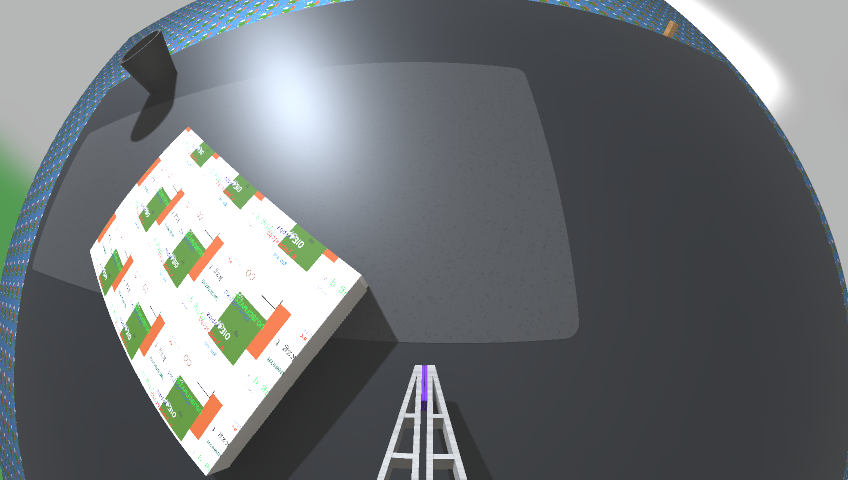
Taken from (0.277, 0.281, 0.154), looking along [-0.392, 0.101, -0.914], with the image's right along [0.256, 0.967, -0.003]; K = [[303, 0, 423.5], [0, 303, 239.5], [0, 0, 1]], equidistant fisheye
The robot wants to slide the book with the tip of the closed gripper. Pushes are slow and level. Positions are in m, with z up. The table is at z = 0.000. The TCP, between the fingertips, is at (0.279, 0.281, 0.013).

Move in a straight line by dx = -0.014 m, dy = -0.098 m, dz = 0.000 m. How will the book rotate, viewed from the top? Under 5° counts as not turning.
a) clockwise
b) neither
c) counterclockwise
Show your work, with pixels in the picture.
The push goes from (424, 370) to (234, 375).
In the picture, it goes mostly left.
The center of mass is at (182, 267).
The push's line passes below the center of mass.
Pushing left, below the center of mass, turns it clockwise.
Answer: a

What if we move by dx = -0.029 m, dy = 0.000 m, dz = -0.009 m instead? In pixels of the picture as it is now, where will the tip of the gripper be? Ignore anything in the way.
(409, 313)

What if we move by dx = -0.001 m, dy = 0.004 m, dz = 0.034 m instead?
(434, 365)
